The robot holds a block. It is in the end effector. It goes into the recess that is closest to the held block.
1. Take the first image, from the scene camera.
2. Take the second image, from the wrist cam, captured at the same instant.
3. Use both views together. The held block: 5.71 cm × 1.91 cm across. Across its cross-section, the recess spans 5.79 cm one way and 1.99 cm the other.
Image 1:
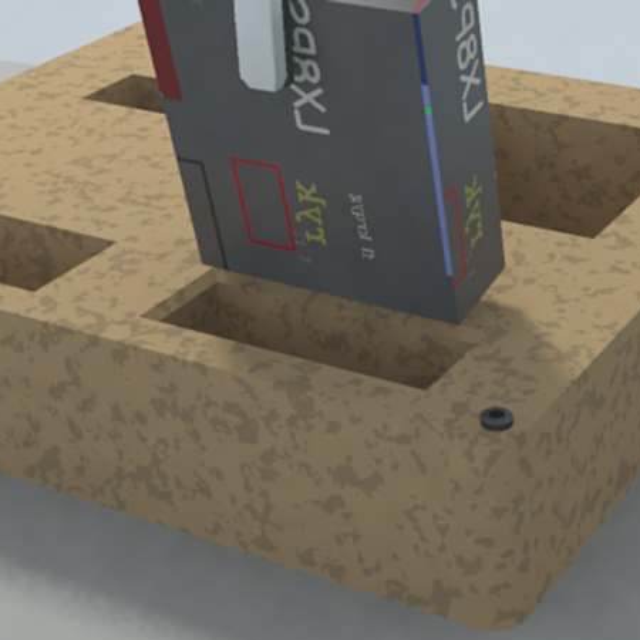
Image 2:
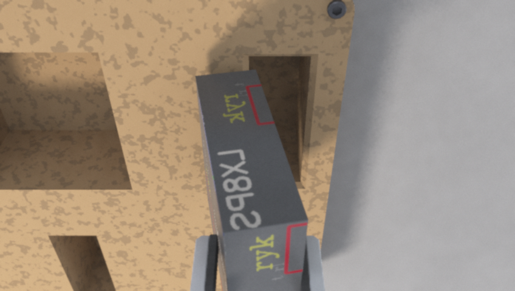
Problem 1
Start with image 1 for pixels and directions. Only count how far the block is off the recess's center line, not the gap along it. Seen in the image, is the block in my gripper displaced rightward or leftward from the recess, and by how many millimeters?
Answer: Rightward, 7.9 mm
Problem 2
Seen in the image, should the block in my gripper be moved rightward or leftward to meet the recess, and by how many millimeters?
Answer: Leftward, 7.9 mm
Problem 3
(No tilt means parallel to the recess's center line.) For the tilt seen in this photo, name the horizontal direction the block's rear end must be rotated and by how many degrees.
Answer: Right, 6°
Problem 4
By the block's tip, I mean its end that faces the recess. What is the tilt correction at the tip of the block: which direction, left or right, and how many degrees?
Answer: Left, 6°
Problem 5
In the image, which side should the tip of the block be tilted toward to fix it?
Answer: Left
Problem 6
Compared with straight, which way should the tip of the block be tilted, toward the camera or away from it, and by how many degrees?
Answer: Toward the camera, 9°
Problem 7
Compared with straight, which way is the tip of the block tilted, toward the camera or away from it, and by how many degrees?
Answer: Away from the camera, 9°
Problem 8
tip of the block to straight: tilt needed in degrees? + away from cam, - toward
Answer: -9°
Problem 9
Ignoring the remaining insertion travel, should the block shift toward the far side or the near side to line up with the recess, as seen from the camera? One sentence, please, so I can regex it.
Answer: It should shift toward the near side.
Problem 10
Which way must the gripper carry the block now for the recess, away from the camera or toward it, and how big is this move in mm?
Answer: Toward the camera, 15.3 mm.
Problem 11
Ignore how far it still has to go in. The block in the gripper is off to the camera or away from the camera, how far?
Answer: Away from the camera, 15.3 mm.
